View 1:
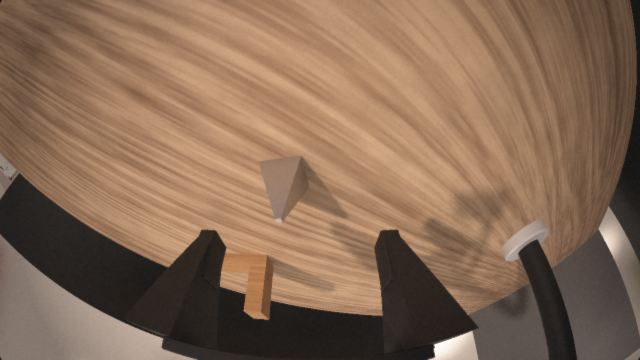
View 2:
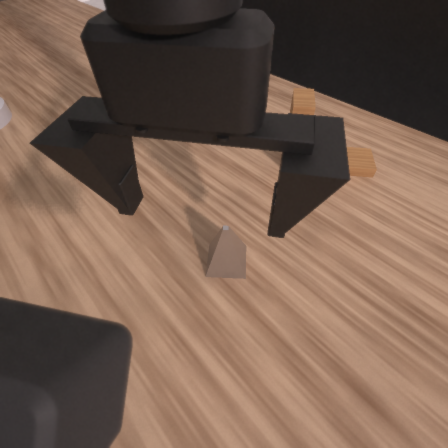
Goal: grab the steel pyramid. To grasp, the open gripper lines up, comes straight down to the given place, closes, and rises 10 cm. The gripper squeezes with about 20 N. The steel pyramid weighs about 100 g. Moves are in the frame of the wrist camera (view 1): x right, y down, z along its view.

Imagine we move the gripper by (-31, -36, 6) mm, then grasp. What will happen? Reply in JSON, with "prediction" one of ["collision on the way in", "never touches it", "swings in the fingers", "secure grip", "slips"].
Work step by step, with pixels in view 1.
Open fingertips: (178, 170) and (315, 167)
Their height above the table: 30 mm
Way in: clear.
Between the pads: nothing. They close 18 mm to the side of it.
Answer: {"prediction": "never touches it"}

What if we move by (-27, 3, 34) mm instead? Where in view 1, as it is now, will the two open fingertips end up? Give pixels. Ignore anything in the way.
(207, 228) and (321, 230)

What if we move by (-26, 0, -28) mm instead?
(151, 248) and (327, 260)
